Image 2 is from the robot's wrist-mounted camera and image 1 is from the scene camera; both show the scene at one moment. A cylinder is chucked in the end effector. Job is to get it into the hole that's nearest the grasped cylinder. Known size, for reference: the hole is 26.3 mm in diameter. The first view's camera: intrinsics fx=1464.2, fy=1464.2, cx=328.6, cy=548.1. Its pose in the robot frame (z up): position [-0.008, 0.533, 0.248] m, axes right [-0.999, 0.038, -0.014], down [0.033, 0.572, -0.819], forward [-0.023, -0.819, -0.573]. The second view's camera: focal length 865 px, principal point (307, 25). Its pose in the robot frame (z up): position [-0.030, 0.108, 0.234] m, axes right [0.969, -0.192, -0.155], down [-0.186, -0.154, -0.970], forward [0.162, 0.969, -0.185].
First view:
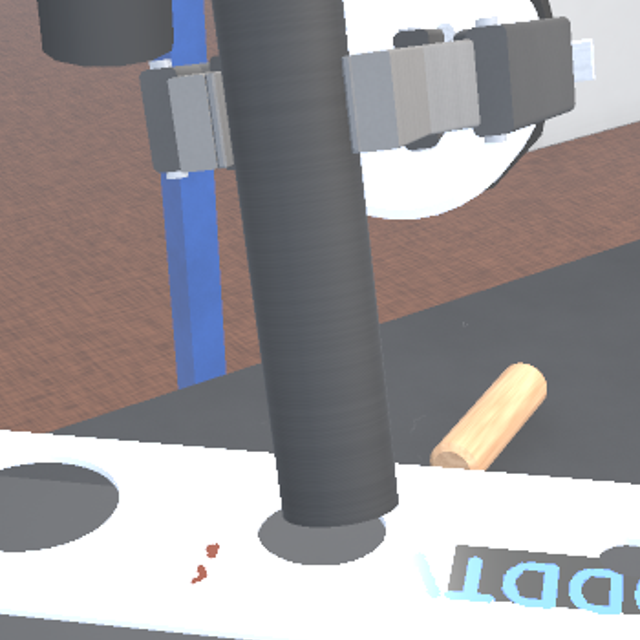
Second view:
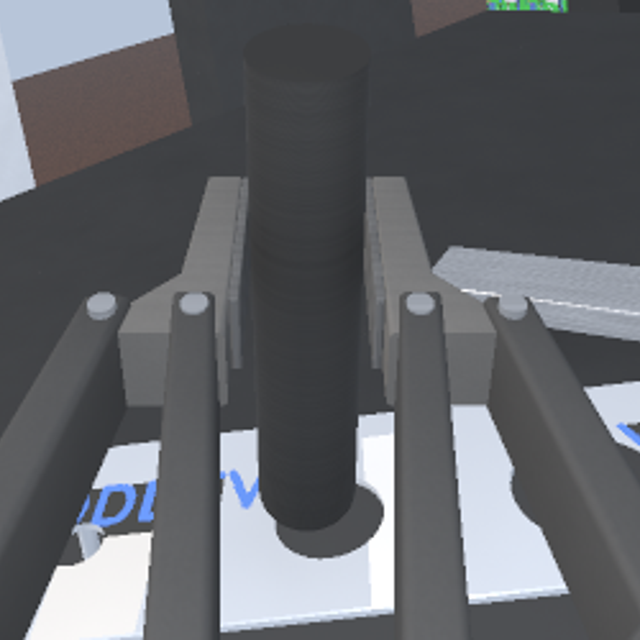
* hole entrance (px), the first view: (321, 528)
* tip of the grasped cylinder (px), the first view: (340, 508)
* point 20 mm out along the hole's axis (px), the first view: (320, 443)
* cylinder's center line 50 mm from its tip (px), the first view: (308, 253)
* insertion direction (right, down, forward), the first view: [0.01, 0.82, 0.57]
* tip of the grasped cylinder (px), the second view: (307, 484)
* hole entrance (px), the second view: (329, 514)
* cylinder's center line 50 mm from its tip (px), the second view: (307, 327)
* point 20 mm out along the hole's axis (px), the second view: (316, 440)
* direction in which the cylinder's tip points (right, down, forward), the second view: [0.00, 0.90, 0.43]
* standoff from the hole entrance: 6.8 mm
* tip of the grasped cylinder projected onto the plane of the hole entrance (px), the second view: (311, 509)
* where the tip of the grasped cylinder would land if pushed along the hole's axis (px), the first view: (341, 536)
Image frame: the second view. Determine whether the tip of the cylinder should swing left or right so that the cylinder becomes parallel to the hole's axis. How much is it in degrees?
right, 7°
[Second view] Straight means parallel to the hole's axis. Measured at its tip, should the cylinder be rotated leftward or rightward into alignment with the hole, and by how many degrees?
Rightward, 7°
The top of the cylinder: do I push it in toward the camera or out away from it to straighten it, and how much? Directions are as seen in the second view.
Out away from the camera, 16 degrees
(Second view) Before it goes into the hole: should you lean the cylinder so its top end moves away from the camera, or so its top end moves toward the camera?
away
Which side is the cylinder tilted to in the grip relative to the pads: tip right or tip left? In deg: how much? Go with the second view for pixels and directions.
0°
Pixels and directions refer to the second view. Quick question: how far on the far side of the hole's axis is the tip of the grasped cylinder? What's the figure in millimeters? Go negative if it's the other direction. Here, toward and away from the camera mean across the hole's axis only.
+2.8
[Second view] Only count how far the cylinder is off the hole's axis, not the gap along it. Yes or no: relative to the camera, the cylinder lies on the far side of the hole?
Yes
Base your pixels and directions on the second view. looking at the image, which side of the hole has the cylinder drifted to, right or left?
left
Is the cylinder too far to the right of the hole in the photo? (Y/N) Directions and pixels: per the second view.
N
